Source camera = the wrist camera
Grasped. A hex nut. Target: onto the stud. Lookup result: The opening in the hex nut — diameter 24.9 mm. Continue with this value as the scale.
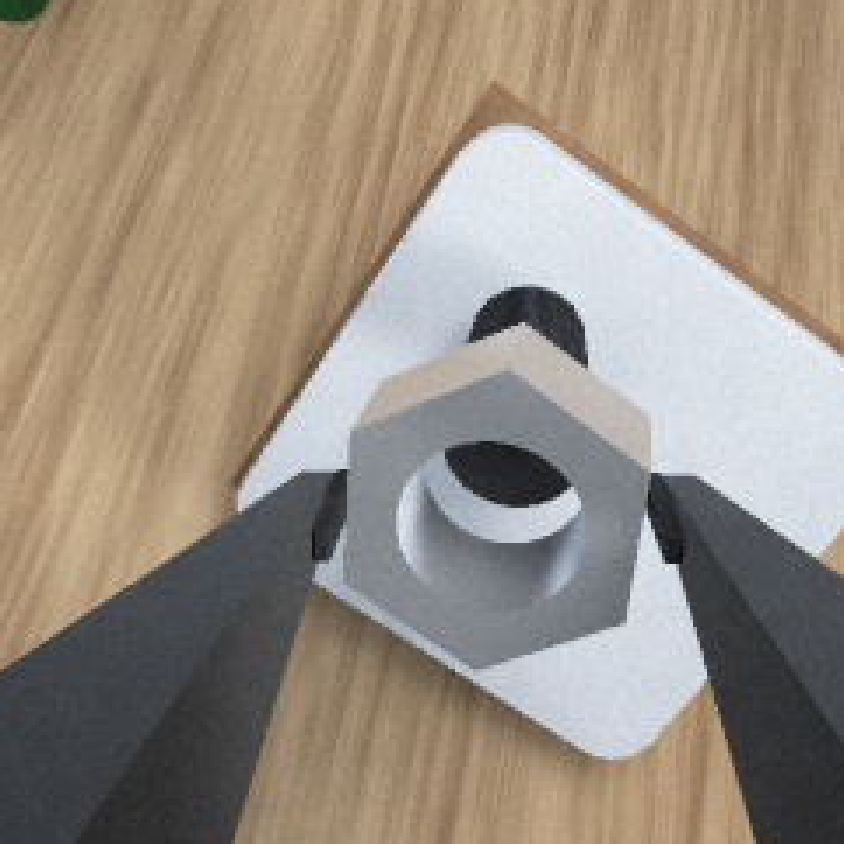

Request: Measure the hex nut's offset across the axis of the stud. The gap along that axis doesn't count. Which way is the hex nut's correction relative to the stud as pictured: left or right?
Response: Right
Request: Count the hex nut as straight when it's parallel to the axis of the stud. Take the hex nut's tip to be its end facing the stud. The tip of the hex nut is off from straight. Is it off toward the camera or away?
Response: toward
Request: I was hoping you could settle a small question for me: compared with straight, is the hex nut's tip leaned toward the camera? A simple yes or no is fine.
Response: Yes
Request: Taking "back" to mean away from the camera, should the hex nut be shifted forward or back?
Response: forward
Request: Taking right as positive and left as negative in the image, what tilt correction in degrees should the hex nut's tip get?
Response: -3°
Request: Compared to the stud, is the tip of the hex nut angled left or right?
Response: Right.
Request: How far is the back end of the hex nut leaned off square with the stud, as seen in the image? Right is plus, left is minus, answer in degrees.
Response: -3°
